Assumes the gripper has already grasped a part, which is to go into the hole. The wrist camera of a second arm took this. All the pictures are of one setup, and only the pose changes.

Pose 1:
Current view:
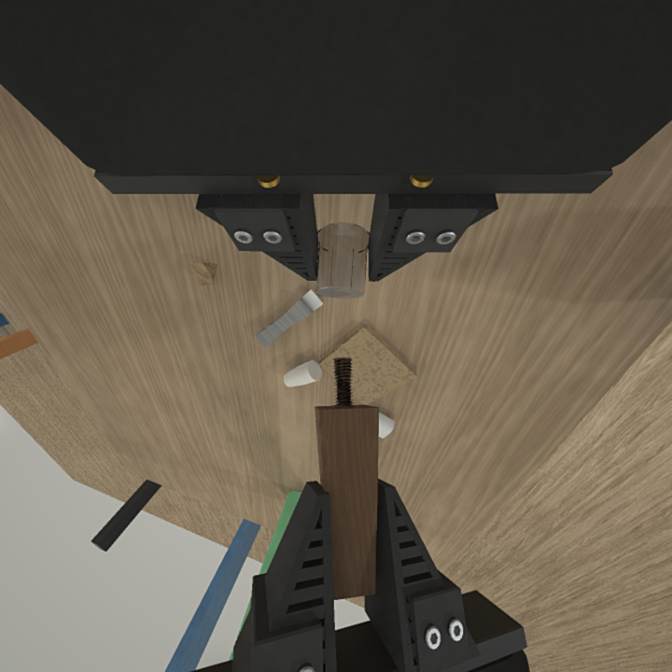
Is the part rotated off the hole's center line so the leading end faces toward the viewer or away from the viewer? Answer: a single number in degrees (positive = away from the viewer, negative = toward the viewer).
9.6
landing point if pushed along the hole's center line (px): (346, 295)

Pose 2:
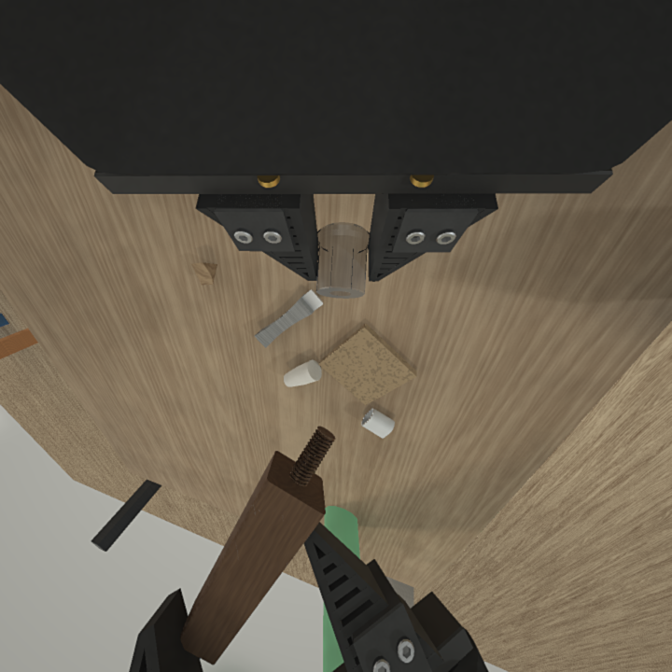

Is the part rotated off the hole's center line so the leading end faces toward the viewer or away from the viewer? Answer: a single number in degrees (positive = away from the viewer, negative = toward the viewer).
2.2
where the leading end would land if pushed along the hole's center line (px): (335, 289)

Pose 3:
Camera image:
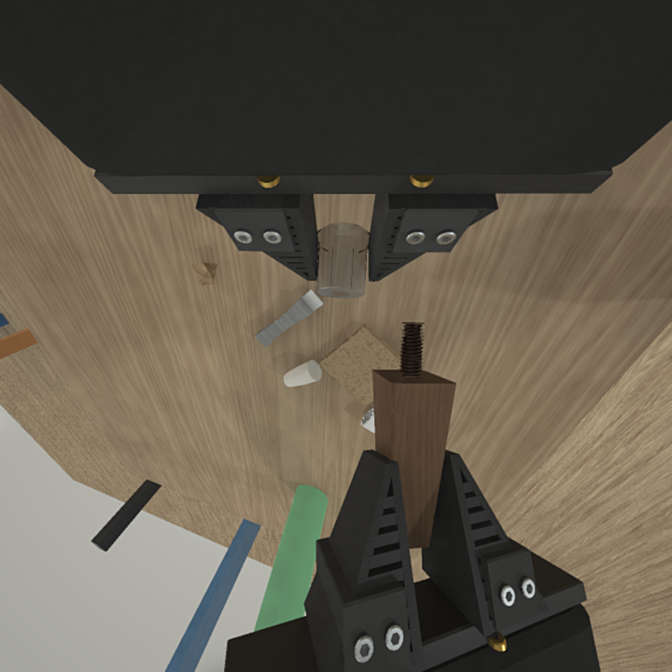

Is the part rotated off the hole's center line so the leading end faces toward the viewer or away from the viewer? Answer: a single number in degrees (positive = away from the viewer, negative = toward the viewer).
-5.9
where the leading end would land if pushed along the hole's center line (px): (414, 290)

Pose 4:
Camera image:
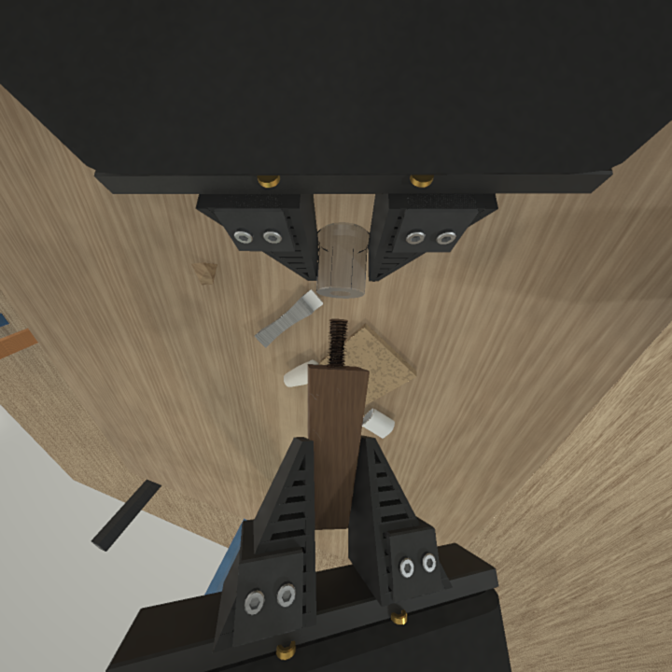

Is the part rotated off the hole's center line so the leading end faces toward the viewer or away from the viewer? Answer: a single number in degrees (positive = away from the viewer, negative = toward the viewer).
0.0
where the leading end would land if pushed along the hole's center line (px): (340, 293)
